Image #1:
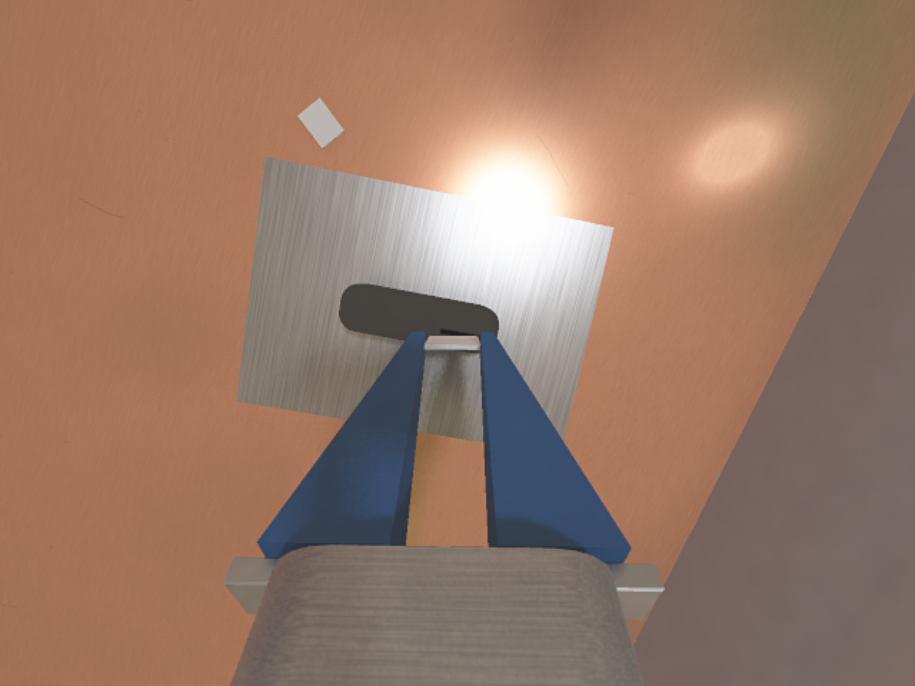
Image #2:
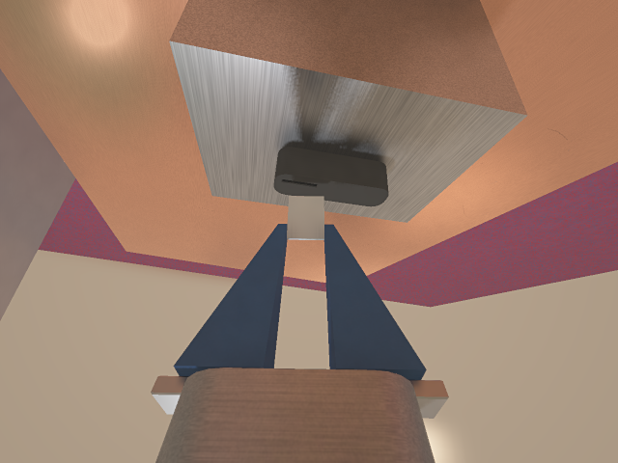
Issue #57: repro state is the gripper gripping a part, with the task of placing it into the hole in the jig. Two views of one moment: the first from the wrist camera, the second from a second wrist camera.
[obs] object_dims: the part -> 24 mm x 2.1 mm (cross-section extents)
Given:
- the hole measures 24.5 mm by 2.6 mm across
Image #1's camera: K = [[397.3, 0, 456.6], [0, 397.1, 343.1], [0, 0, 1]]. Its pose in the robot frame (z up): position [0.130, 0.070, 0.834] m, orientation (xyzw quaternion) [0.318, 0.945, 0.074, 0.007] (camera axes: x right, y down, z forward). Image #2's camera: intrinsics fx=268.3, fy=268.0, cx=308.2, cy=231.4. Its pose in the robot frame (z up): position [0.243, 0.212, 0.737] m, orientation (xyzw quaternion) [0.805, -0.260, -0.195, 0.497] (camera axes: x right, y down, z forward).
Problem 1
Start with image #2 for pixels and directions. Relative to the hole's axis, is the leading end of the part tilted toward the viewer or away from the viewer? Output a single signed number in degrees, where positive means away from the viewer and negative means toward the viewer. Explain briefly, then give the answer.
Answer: Leading end at (306, 196)
30 mm back along its center line: (305, 236)
If it were straight, that would be at (303, 236)
The difference has a component of 0.1 px away from the viewer
At about 0.65 px/mm, that's 0.1 / 0.65 = 0.2 mm
Its back end leans asin(0.2 / 30) = 0° that way
Answer: 0
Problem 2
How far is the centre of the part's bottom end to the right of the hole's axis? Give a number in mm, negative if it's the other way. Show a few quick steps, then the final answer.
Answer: Leading end at (306, 196), hole at (299, 183)
Gap along the axis ≈ 10.7 mm
Pushed straight in, it lands at (307, 183)
Its miss has a component of 7.6 px to the right
Scale that way ≈ 1.42 px/mm
Offset = 7.6 / 1.42 = 5.4 mm
Answer: 5.4
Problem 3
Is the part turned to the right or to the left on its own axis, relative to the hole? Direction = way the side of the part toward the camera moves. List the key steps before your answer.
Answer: Across its leading end, its midline runs from (288, 196) to (323, 196)
Matched to the hole, that would run from (289, 194) to (323, 198)
So it's rolled about 10° to the left
Answer: left
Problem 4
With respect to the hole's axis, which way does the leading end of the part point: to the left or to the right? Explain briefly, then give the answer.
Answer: Leading end at (306, 196)
30 mm back along its center line: (305, 236)
If it were straight, that would be at (303, 236)
The difference has a component of 2.0 px to the right
At about 1.57 px/mm, that's 2.0 / 1.57 = 1.3 mm
Its back end leans asin(1.3 / 30) = 2° that way, so its leading end points to the left
Answer: left
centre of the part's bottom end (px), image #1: (453, 337)
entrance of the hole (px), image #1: (463, 335)
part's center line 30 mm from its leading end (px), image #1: (452, 346)
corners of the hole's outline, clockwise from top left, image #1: (440, 329), (486, 337), (485, 342), (440, 333)
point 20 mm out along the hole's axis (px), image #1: (465, 340)
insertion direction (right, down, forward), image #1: [-0.03, -0.14, 0.99]
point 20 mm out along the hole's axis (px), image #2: (297, 207)
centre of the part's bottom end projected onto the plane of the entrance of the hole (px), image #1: (453, 335)
